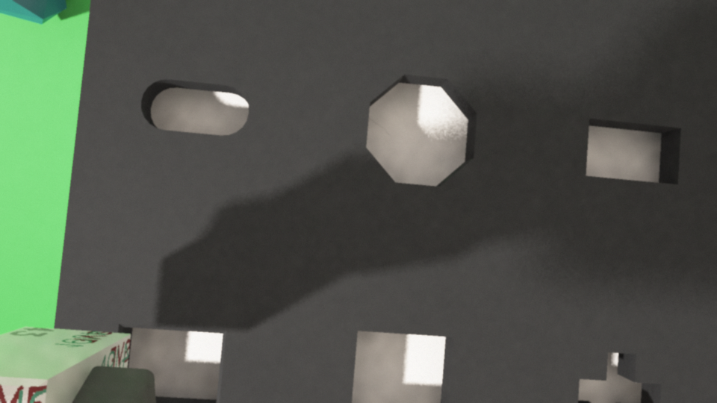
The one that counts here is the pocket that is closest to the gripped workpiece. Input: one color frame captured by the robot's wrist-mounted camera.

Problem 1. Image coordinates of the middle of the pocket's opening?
[168, 369]

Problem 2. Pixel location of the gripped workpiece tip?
[76, 368]

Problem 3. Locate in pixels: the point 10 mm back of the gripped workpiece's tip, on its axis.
[43, 386]

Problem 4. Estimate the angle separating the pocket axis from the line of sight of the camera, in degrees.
20

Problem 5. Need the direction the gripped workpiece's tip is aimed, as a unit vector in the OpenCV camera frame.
[-0.07, 0.05, 1.00]

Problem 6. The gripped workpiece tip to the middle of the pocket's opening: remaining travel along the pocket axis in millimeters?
12.5 mm

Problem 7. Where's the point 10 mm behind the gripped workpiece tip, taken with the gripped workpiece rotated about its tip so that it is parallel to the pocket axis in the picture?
[44, 387]

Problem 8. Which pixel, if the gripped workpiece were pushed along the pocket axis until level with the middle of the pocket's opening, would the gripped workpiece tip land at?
[106, 349]

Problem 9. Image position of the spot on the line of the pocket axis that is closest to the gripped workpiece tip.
[147, 390]

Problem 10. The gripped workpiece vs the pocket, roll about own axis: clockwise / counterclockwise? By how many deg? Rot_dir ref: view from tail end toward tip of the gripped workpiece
0 degrees

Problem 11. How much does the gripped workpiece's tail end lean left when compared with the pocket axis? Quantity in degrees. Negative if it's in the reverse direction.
1

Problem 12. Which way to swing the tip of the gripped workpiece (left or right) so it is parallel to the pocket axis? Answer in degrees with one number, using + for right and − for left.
-1

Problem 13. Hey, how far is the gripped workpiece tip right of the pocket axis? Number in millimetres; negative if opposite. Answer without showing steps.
-10.8

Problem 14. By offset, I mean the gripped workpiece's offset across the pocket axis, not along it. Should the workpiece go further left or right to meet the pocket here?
right

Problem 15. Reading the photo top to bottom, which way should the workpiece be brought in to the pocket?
Toward the bottom

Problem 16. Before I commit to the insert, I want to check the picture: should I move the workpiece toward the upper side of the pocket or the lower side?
Move it toward the lower side in the picture.

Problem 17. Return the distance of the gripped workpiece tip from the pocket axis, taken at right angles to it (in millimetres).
11.5

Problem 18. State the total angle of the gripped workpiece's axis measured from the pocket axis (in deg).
1
